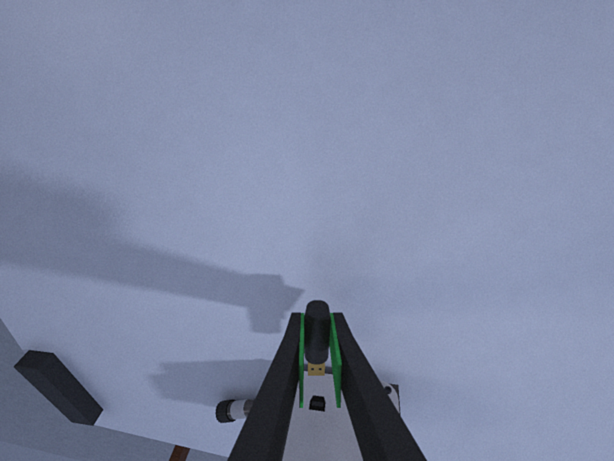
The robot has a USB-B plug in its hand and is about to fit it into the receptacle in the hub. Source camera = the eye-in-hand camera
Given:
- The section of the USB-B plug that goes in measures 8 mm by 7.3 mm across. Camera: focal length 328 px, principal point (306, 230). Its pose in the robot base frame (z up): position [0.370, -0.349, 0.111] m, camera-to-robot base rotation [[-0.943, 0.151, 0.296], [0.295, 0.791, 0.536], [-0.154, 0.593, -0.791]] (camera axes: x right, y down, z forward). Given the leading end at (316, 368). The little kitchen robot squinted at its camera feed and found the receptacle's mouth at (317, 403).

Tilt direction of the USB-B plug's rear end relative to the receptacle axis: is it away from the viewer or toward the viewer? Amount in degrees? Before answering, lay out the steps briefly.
Leading end at (316, 368)
30 mm back along its center line: (317, 329)
If it were straight, that would be at (313, 331)
The difference has a component of 1.2 px away from the viewer
At about 1.91 px/mm, that's 1.2 / 1.91 = 0.6 mm
Its rear end leans asin(0.6 / 30) = 1° that way, so its leading end points toward the viewer
So: away, 1°
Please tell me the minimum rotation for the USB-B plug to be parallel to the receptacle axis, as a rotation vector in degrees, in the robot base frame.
[-2, 0, 2]
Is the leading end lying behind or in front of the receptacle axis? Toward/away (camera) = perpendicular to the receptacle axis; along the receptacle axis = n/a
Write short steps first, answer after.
Leading end at (316, 368), receptacle at (317, 403)
Gap along the axis ≈ 32.2 mm
Pushed straight in, it lands at (317, 401)
Its miss has a component of 1.8 px away from the viewer
Scale that way ≈ 1.85 px/mm
Offset = 1.8 / 1.85 = 1.0 mm
So: behind
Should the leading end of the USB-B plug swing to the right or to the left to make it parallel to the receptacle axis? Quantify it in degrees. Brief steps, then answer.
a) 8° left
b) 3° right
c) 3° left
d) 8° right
Leading end at (316, 368)
30 mm back along its center line: (317, 329)
If it were straight, that would be at (313, 331)
The difference has a component of 3.3 px to the right
At about 2.27 px/mm, that's 3.3 / 2.27 = 1.5 mm
Its rear end leans asin(1.5 / 30) = 3° that way, so its leading end points to the left
So: b
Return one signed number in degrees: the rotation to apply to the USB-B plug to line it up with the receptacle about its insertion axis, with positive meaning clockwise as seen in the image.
9
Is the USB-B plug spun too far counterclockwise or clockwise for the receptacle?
Counterclockwise
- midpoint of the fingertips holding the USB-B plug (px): (316, 329)
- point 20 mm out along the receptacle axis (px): (316, 383)
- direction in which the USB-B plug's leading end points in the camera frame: [0.00, 0.82, 0.58]
